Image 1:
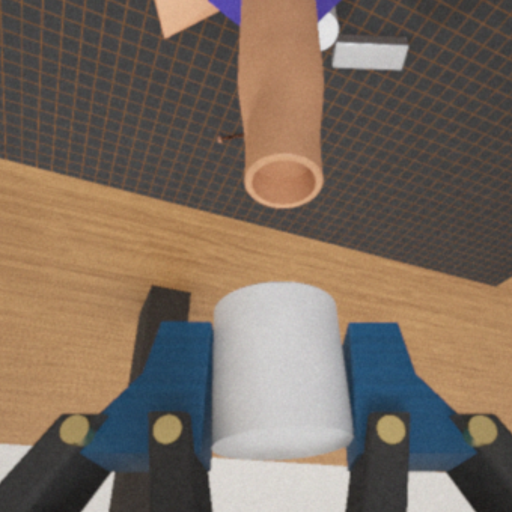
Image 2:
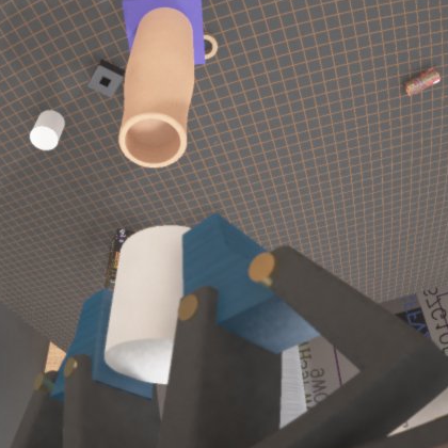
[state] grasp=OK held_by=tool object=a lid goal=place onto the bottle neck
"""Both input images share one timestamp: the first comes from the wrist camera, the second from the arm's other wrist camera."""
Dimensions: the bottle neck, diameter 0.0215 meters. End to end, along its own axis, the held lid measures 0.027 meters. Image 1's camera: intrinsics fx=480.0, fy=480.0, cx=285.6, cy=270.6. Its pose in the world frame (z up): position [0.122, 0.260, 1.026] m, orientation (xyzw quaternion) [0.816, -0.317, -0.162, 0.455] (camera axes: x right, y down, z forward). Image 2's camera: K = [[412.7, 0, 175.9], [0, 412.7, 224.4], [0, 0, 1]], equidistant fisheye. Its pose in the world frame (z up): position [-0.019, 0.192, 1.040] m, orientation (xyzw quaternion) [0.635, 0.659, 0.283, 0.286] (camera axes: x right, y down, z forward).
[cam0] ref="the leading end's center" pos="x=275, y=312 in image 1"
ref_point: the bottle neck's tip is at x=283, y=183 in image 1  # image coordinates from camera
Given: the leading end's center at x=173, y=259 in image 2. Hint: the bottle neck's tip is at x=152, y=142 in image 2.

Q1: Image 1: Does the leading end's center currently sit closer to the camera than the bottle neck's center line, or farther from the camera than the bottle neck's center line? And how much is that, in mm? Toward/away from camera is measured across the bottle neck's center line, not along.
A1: 8 mm closer
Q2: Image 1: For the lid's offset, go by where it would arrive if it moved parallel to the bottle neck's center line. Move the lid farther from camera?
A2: Yes
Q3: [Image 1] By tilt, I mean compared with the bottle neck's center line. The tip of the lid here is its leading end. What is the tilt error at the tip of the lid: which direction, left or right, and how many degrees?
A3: Left, 3°
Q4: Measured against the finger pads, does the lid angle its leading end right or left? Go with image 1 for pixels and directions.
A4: Left
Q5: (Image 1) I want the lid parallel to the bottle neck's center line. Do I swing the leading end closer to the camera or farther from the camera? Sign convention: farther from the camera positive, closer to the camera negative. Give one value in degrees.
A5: 0
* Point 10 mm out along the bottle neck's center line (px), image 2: x=150, y=161
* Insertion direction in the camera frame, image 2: [0.02, -0.74, 0.68]
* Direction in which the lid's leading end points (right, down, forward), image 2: [0.05, -0.76, 0.65]
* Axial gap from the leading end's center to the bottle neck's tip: 43 mm
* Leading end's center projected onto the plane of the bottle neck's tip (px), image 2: x=176, y=150
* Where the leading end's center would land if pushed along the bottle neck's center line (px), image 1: x=273, y=163
